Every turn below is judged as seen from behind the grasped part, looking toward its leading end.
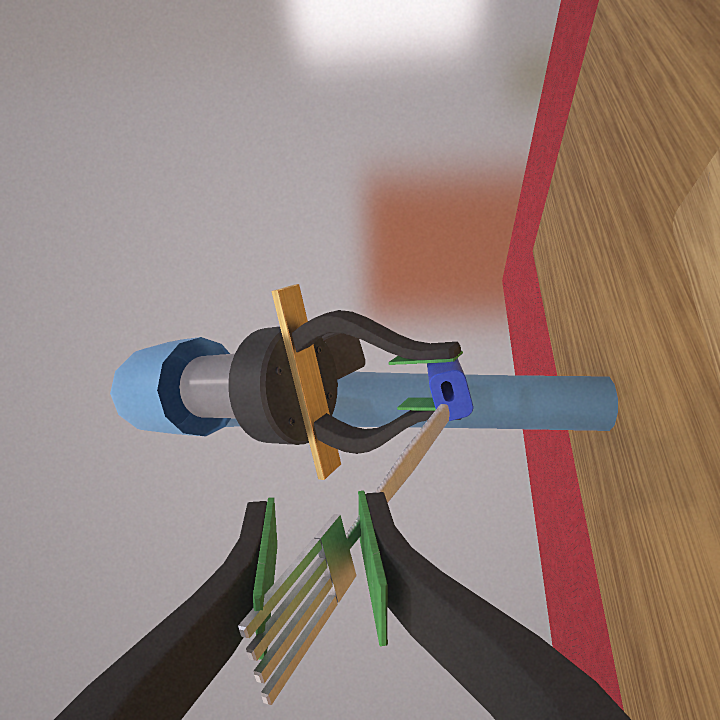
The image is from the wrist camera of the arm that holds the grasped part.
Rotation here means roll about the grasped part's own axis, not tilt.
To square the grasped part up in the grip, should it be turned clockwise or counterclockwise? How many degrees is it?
clockwise, 14°
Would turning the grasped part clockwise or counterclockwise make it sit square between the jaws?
clockwise
